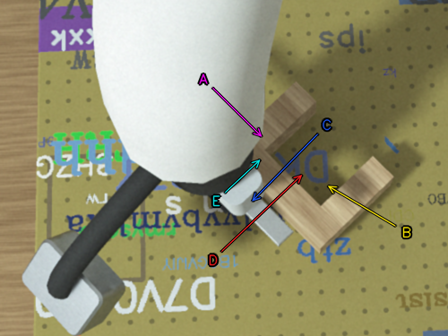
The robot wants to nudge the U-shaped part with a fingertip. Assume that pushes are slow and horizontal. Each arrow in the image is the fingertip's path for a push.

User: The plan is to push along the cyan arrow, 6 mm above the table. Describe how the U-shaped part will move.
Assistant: It slides, and turns clockwise by about 15° (seen from above).
